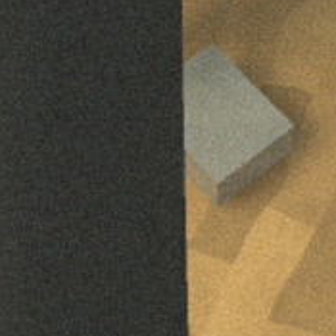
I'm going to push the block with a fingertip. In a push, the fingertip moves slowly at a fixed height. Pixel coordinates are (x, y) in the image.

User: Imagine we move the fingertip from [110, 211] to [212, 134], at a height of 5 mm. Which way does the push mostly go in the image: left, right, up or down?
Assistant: right

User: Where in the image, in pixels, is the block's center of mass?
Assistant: [214, 125]

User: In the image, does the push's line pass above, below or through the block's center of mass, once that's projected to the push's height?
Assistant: Through it

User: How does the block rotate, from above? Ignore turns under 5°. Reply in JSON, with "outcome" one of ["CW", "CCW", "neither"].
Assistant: {"outcome": "neither"}
